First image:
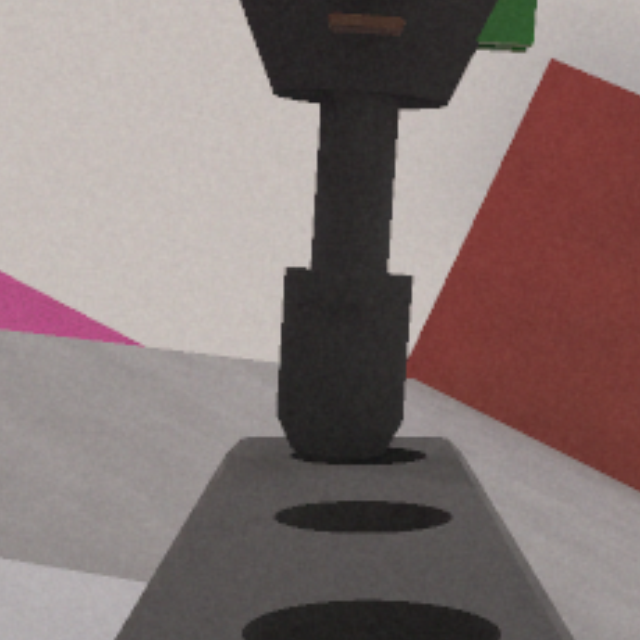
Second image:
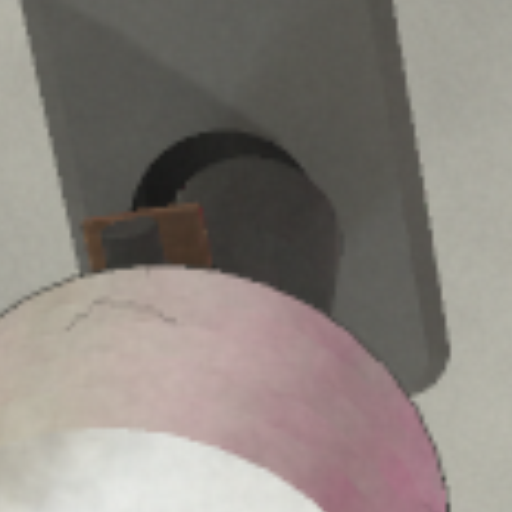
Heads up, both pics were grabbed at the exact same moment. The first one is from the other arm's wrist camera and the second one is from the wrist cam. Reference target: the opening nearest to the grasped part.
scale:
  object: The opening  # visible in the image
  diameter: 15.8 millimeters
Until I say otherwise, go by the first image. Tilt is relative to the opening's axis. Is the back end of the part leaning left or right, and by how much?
Right, 4°
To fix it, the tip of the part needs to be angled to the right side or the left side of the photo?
It needs to be angled to the right side.
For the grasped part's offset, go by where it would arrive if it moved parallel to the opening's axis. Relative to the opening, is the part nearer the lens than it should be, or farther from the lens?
Farther
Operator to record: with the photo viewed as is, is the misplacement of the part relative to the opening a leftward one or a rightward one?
Leftward
